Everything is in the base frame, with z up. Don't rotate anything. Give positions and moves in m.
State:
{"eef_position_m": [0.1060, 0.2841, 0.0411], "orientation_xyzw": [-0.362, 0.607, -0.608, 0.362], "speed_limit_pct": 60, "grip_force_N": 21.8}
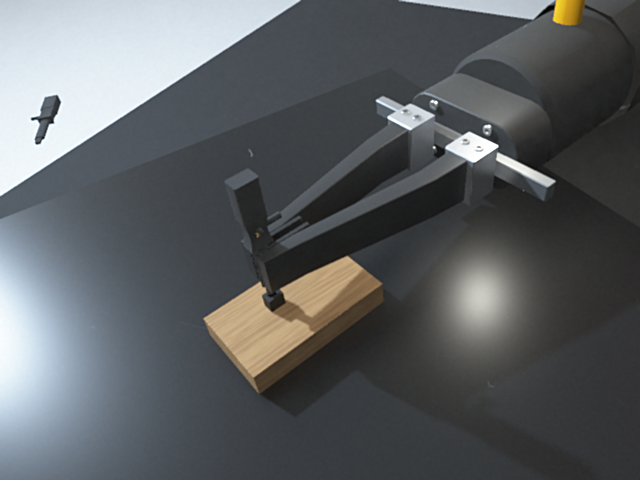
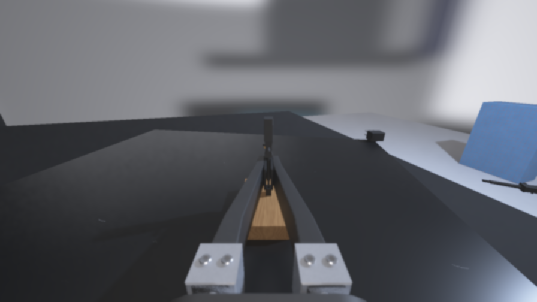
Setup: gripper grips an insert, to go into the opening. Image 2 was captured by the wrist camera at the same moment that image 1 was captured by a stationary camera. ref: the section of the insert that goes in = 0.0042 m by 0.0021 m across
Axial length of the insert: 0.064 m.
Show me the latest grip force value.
21.8 N

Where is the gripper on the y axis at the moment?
0.2841 m
